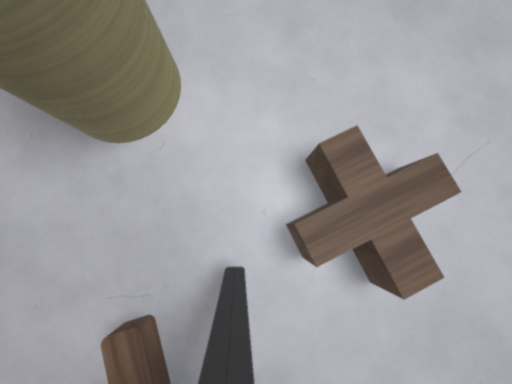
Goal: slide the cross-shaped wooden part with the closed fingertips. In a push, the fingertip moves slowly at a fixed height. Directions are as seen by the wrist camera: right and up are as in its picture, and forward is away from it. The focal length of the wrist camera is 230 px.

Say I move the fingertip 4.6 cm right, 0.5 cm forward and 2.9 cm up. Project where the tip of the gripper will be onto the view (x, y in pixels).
(315, 216)

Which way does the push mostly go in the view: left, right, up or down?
right

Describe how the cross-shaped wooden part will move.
It slides, and turns clockwise by about 5° (seen from above).
